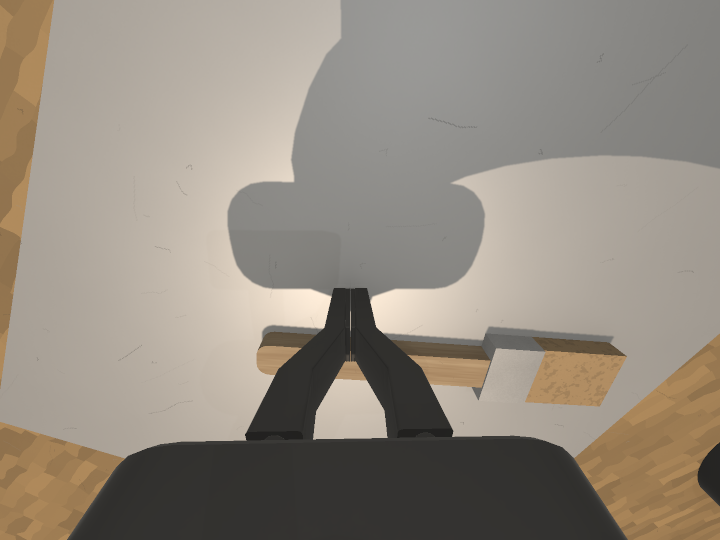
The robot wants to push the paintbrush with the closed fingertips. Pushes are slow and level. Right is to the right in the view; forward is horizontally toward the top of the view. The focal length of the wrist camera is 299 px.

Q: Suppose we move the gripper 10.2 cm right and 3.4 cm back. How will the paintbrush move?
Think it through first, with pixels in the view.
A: The push goes from (350, 303) to (538, 357).
In the view, it goes mostly right.
The center of mass is at (465, 365).
The push's line passes above the center of mass.
Pushing right, above the center of mass, turns it clockwise.
Answer: It slides, and turns clockwise by about 10° (seen from above).
